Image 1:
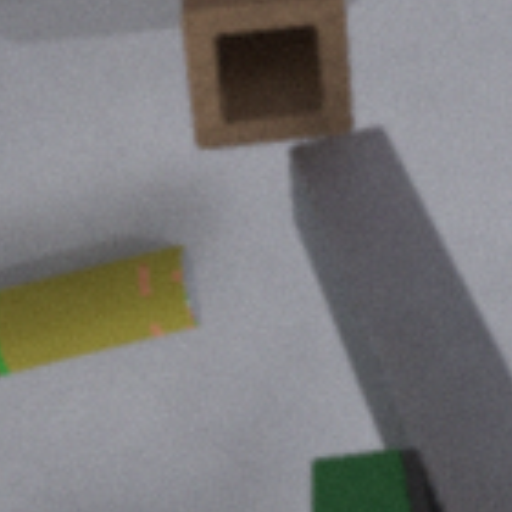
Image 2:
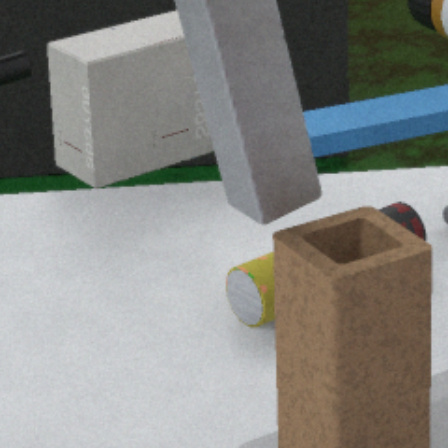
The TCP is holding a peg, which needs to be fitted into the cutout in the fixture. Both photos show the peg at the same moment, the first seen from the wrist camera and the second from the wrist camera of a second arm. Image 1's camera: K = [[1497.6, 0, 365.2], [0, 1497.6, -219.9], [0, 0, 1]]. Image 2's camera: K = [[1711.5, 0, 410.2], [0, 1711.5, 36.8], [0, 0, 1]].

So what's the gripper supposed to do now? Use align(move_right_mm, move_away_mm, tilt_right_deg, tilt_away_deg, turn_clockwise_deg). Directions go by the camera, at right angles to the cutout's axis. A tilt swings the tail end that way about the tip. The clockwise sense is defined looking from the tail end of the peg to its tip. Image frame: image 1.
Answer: align(-7.2, -13.3, -11, -4, 0)
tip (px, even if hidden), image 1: [337, 172]
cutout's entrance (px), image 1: [269, 74]
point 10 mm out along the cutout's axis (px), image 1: [273, 118]
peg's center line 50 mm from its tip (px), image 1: [478, 479]
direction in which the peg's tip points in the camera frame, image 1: [-0.30, -0.39, 0.87]
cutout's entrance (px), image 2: [351, 240]
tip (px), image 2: [275, 201]
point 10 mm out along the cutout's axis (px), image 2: [351, 188]
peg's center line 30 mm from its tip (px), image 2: [237, 49]
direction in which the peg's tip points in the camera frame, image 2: [0.19, 0.90, 0.39]
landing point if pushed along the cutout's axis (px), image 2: [276, 223]
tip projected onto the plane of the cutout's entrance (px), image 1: [334, 152]
